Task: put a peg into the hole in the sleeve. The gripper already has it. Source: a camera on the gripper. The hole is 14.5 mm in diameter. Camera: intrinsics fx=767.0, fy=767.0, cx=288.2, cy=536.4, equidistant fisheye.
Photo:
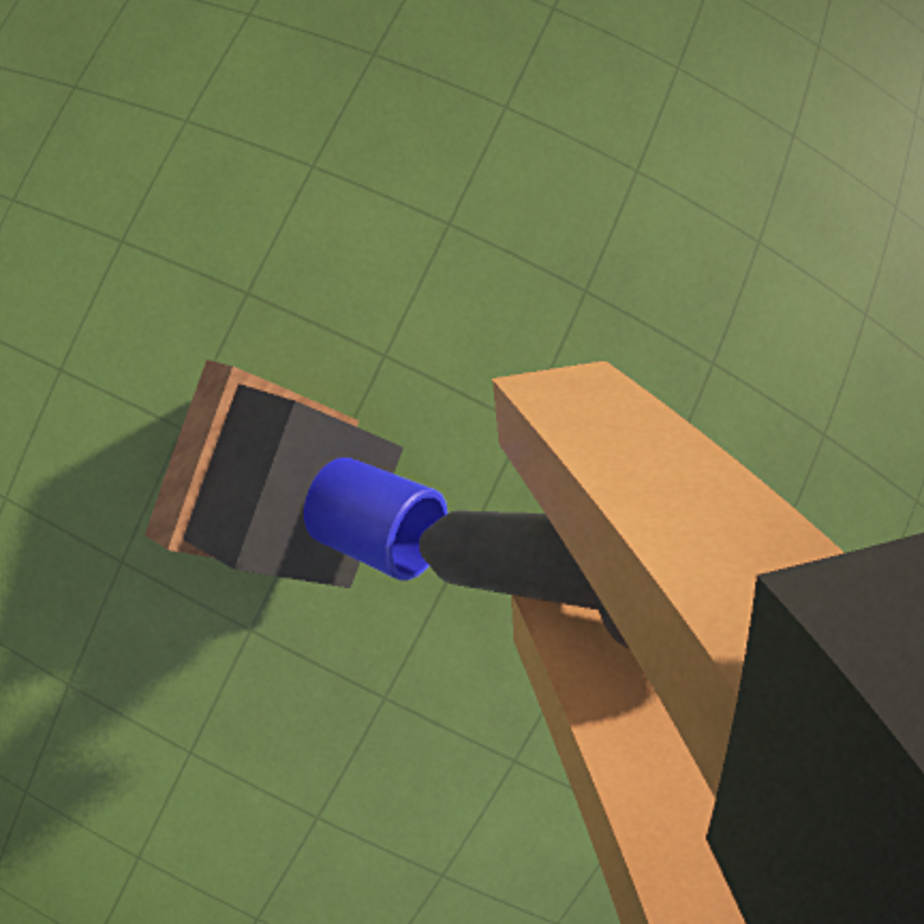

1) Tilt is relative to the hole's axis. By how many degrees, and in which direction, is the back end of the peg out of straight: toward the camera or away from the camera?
25°, toward the camera

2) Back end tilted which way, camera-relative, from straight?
Toward the camera.

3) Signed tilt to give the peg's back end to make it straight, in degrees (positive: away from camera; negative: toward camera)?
+25°

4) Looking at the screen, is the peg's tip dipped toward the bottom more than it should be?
Yes

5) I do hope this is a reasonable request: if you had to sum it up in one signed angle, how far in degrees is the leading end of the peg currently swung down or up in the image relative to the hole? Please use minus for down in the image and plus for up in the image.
-10°

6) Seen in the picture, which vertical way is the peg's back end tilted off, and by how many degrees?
Up, 10°
